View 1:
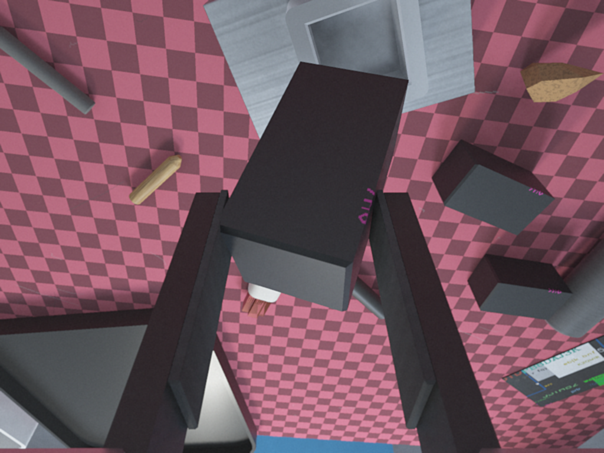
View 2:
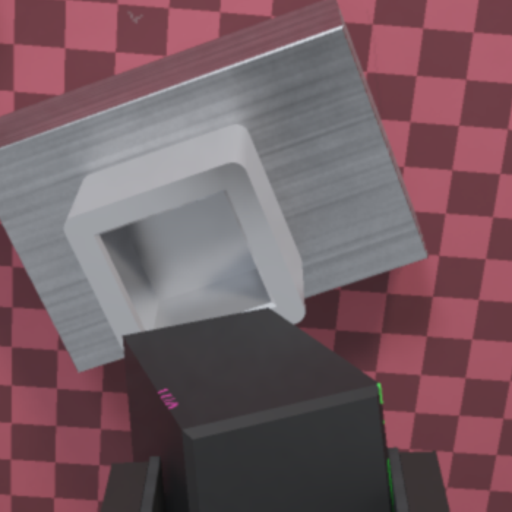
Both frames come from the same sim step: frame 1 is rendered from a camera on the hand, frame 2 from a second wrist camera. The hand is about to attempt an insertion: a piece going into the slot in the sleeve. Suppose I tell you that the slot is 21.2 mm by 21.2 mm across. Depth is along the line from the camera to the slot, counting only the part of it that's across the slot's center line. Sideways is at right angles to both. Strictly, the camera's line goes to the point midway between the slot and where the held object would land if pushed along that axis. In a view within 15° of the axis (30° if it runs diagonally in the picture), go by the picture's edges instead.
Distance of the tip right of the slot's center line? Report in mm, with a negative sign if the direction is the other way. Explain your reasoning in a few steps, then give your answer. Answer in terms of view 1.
Tip at (351, 109), slot at (360, 55)
Gap along the axis ≈ 30.8 mm
Pushed straight in, it lands at (340, 62)
Its miss has a component of 21.5 px left
Scale that way ≈ 4.09 px/mm
Offset = 21.5 / 4.09 = 5.3 mm
Answer: -5.3

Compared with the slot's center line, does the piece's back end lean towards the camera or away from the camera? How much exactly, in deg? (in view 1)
Away, 14°

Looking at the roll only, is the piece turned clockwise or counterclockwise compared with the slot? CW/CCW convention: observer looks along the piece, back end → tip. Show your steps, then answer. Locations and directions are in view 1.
Across its tip, its midline runs from (308, 101) to (397, 118)
Matched to the slot, that would run from (310, 112) to (396, 107)
So it's rolled about 18° clockwise
Answer: Clockwise
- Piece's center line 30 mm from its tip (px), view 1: (300, 241)
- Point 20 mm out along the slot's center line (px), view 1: (371, 82)
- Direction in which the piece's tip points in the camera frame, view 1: [0.33, -0.83, 0.46]
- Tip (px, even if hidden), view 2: (203, 396)
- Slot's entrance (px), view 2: (186, 271)
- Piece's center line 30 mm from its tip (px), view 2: (277, 491)
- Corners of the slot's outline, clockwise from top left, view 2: (98, 236), (223, 193), (271, 304), (150, 344)
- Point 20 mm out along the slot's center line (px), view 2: (173, 353)
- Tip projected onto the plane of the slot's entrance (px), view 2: (216, 261)
